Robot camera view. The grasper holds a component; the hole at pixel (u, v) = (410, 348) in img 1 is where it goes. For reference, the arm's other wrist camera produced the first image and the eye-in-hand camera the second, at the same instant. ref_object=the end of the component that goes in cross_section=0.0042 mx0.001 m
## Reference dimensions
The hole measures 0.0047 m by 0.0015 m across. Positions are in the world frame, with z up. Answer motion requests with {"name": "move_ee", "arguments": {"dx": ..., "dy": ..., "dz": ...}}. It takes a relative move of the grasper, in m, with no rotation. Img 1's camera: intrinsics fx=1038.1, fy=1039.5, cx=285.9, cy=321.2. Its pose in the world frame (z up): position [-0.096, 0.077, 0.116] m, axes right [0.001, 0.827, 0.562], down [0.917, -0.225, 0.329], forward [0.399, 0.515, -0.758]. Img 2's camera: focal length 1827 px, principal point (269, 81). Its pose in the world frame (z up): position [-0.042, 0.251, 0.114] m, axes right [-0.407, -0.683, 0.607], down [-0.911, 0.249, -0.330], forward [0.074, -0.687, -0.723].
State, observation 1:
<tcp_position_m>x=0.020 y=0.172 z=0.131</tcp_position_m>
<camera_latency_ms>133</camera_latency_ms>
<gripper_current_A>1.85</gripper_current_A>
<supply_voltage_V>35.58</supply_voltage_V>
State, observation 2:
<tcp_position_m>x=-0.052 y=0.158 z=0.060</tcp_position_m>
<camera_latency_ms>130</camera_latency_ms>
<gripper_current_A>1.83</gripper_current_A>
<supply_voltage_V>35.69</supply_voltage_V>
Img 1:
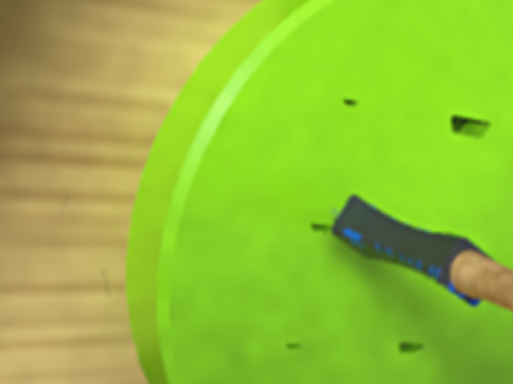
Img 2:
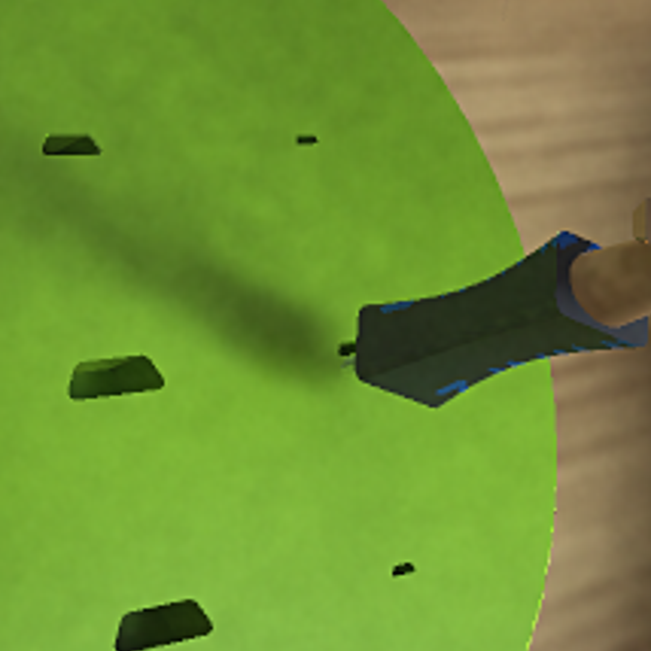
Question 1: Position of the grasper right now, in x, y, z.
x=-0.052 y=0.158 z=0.060
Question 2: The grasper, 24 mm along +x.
{"name": "move_ee", "arguments": {"dx": 0.024, "dy": 0.000, "dz": 0.000}}
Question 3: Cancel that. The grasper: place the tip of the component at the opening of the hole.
{"name": "move_ee", "arguments": {"dx": 0.024, "dy": 0.015, "dz": -0.002}}
